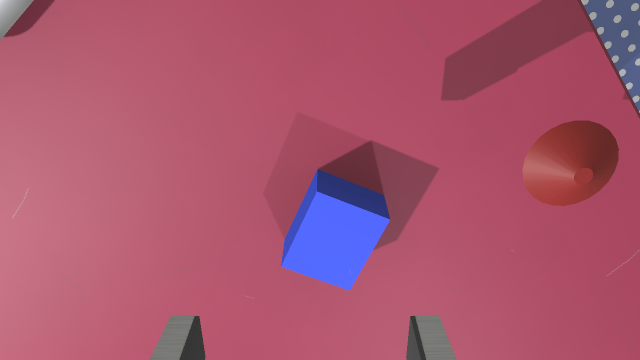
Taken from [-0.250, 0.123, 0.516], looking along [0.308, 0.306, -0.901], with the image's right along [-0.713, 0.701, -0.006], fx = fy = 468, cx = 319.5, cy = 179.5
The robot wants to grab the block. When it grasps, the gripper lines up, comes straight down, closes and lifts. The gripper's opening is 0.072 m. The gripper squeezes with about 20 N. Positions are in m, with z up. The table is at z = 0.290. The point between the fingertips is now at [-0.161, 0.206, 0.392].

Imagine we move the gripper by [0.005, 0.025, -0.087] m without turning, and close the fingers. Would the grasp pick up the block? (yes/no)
yes

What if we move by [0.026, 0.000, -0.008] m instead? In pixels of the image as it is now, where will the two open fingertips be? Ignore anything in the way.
[165, 356] and [352, 356]

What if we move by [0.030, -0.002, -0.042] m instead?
[178, 301] and [338, 301]
